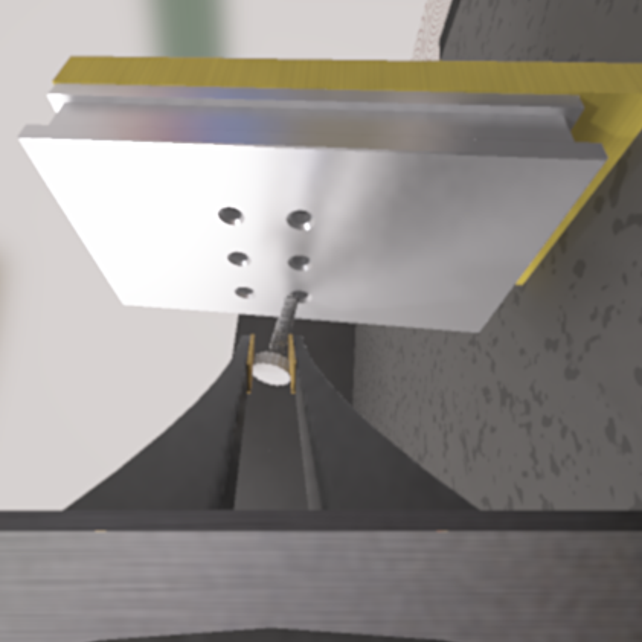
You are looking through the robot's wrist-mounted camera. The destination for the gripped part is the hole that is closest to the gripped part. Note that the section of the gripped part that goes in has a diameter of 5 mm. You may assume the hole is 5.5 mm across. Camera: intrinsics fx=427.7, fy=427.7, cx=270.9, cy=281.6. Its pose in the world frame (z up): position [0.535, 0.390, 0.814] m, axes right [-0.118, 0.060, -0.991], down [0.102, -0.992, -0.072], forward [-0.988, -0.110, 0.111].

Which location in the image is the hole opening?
(300, 297)

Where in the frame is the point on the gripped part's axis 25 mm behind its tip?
(273, 363)

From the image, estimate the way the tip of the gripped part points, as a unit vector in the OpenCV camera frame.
[0.25, -0.74, 0.62]

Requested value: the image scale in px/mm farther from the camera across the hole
1.6

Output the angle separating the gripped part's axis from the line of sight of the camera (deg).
53°

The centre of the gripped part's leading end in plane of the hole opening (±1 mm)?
Yes

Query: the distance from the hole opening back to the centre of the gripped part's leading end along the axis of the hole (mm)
0.5 mm

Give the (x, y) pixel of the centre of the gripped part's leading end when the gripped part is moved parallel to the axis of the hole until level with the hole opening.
(292, 297)

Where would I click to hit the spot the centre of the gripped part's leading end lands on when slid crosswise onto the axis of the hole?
(300, 298)

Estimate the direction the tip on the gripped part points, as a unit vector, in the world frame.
[-0.72, 0.68, -0.12]

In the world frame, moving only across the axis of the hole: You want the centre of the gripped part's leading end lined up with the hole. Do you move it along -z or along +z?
-z

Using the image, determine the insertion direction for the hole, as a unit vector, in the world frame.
[-0.65, 0.76, 0.00]

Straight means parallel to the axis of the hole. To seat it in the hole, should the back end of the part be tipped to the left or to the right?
right

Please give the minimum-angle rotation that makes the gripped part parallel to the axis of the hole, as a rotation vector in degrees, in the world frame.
[5, 5, -6]

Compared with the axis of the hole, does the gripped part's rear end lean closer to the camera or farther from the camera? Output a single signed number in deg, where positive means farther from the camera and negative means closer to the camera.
-5

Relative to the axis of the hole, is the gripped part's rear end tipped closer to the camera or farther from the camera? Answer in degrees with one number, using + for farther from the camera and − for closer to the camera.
-5

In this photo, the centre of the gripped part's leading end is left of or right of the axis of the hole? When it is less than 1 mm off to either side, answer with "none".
Left

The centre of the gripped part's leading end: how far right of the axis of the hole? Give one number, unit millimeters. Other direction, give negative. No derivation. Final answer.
-2.6

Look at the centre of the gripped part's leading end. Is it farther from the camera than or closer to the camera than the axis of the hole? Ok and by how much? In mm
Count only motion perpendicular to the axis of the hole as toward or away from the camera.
Farther, 1.0 mm
